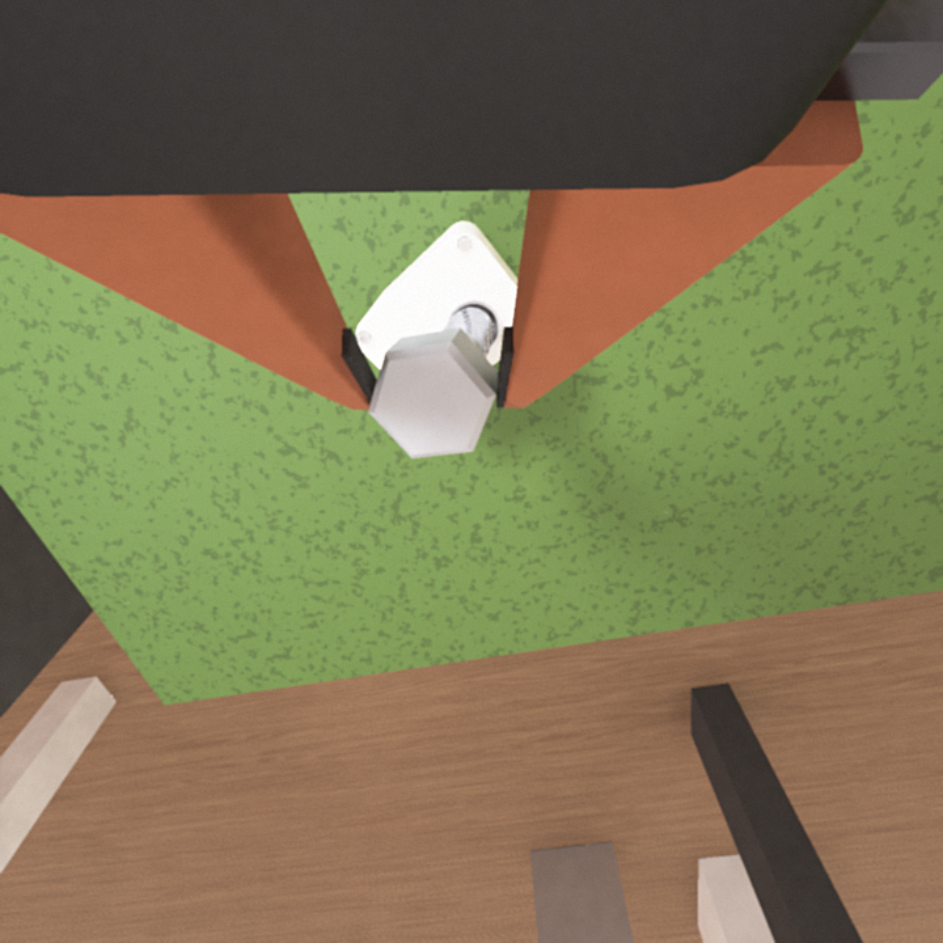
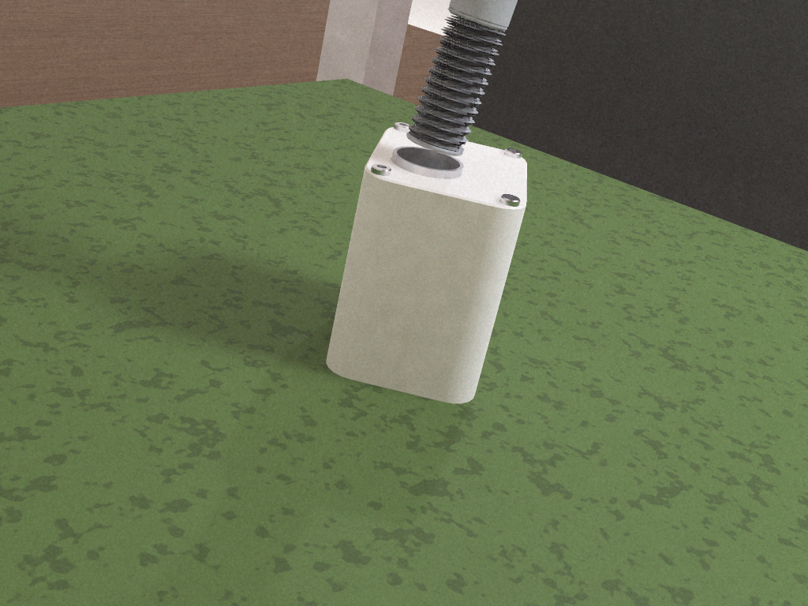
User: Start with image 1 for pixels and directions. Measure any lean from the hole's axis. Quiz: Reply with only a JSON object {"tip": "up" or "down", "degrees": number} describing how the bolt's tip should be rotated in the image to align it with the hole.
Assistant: {"tip": "up", "degrees": 2}

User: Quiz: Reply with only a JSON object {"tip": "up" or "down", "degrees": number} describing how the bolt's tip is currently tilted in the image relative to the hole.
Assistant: {"tip": "down", "degrees": 2}

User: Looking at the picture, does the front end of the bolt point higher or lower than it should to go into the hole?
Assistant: lower

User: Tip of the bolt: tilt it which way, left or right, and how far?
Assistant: 8° to the left

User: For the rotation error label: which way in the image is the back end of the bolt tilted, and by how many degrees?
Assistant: Left, 8°

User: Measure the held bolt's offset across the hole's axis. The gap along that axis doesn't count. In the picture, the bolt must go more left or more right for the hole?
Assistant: More right

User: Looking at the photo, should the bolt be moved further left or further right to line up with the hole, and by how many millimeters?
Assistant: Further right, 1.2 mm
